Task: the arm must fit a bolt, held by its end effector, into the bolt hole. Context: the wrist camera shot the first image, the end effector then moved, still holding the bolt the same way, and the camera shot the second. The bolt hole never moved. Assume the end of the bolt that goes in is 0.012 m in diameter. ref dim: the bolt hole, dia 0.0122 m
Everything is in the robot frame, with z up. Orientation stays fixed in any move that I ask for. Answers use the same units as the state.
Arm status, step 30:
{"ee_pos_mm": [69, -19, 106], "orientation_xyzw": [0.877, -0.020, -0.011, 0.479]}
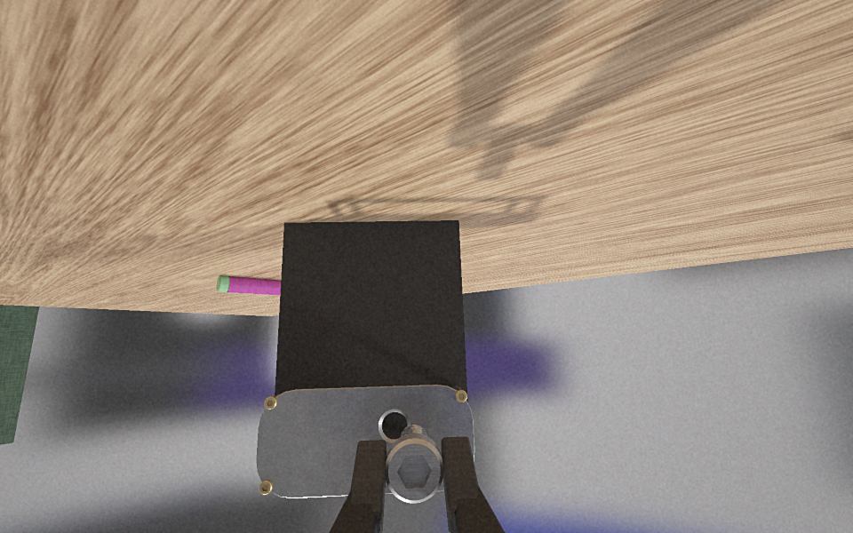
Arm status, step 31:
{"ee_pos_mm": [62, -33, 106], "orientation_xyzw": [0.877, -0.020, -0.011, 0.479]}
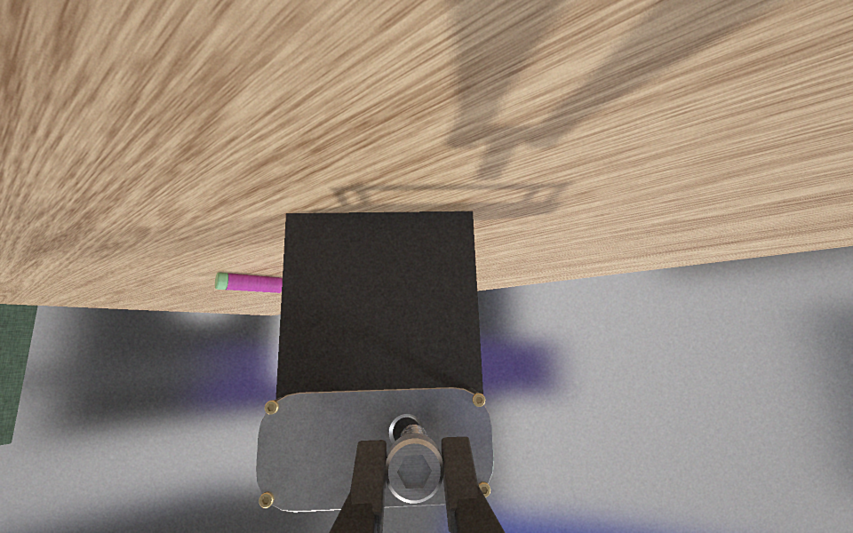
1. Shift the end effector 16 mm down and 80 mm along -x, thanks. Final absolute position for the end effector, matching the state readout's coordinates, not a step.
[-18, -33, 90]

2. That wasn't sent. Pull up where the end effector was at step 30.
[69, -19, 106]
